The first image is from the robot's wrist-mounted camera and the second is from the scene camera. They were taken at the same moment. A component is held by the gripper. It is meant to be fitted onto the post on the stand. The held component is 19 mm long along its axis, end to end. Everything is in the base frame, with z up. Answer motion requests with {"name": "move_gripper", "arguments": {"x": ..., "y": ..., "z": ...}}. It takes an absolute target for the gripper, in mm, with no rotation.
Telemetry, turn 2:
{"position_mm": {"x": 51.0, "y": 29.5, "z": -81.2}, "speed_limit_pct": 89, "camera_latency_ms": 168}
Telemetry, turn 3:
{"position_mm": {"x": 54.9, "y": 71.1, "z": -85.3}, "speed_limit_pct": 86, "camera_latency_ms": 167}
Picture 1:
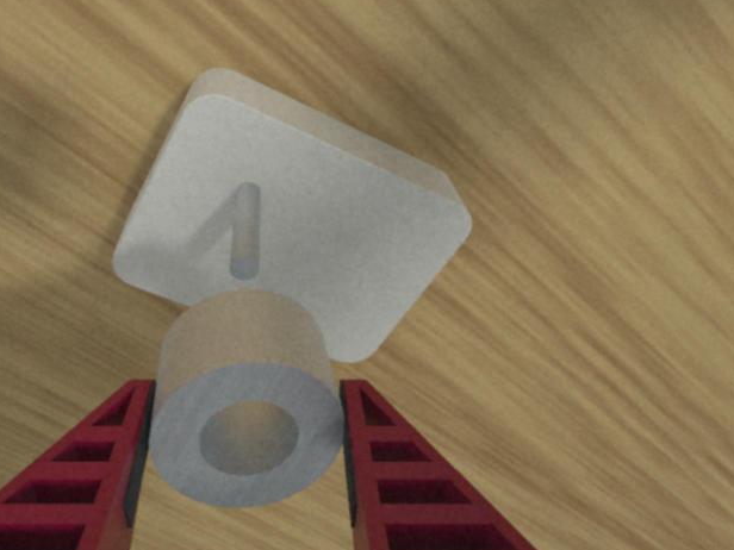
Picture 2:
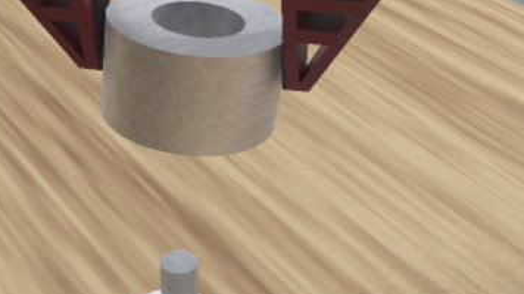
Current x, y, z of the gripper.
{"x": 54.9, "y": 71.1, "z": -85.3}
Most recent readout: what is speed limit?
86%
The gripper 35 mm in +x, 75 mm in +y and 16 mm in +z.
{"name": "move_gripper", "arguments": {"x": 89.9, "y": 146.1, "z": -69.3}}
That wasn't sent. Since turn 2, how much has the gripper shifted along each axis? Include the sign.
{"x": 3.9, "y": 41.6, "z": -4.1}
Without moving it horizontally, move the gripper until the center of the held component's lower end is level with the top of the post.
{"name": "move_gripper", "arguments": {"x": 54.9, "y": 71.1, "z": -117.8}}
